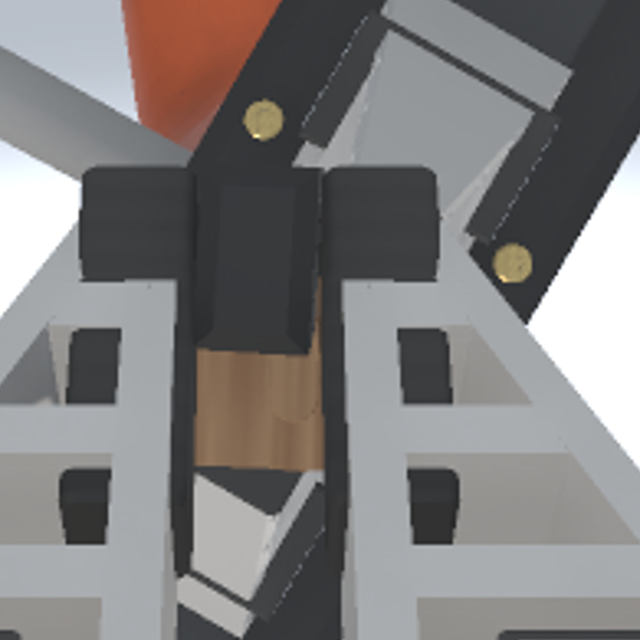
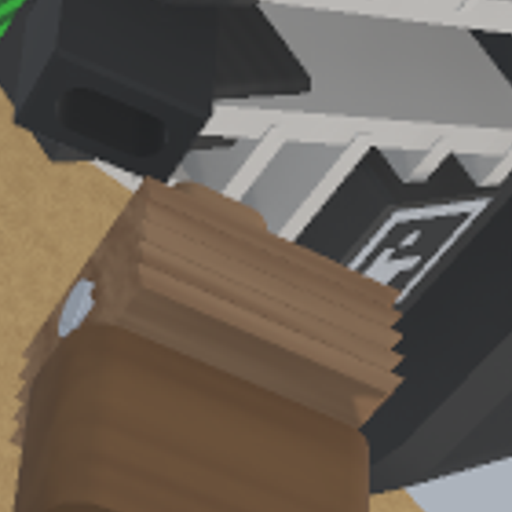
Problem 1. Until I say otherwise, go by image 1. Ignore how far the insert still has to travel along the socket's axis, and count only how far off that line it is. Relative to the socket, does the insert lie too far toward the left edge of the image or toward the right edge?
It lies too far toward the right edge.
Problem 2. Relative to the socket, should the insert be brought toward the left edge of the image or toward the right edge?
It should be brought toward the left edge.
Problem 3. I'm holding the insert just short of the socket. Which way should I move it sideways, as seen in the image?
Left.
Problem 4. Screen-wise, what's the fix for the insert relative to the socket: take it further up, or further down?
Take it further up on the screen.
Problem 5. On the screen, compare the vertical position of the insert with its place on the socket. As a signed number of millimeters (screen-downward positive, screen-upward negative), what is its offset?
+10 mm
